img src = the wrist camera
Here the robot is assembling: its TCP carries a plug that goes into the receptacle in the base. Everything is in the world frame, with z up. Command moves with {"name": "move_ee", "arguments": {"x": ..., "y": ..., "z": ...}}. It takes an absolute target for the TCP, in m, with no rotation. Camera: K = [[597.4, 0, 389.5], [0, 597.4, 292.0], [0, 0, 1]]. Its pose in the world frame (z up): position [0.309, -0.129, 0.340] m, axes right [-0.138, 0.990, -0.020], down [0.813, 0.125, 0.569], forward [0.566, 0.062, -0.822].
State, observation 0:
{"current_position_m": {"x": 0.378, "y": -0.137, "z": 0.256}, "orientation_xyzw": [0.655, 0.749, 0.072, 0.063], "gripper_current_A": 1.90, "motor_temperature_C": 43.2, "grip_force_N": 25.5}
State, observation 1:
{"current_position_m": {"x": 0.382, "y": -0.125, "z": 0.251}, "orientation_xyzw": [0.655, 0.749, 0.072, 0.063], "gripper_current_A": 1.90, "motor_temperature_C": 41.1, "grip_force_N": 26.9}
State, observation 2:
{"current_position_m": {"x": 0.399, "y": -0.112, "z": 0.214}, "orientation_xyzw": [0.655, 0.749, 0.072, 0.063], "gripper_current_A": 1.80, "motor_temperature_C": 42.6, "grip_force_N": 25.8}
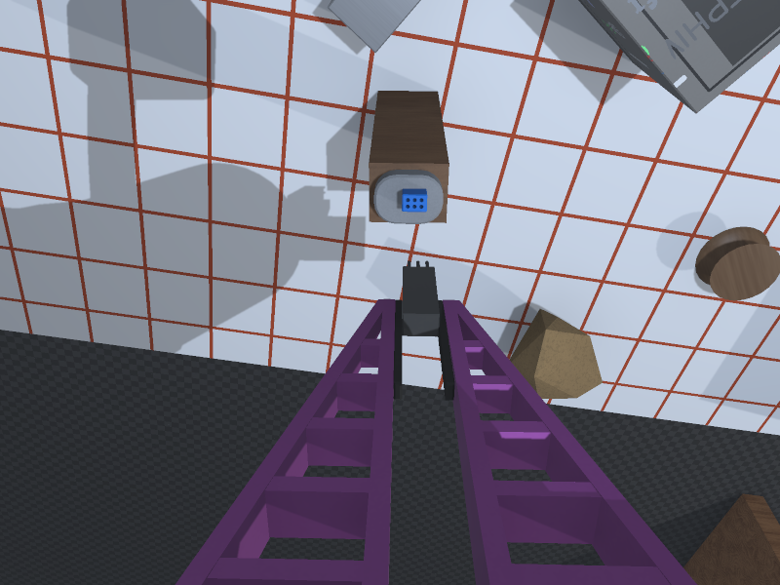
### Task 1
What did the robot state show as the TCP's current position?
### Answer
{"x": 0.399, "y": -0.112, "z": 0.214}

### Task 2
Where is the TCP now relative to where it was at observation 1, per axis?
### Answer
{"x": 0.017, "y": 0.013, "z": -0.037}

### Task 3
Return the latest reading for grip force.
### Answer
25.8 N

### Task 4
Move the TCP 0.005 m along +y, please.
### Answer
{"name": "move_ee", "arguments": {"x": 0.399, "y": -0.107, "z": 0.214}}
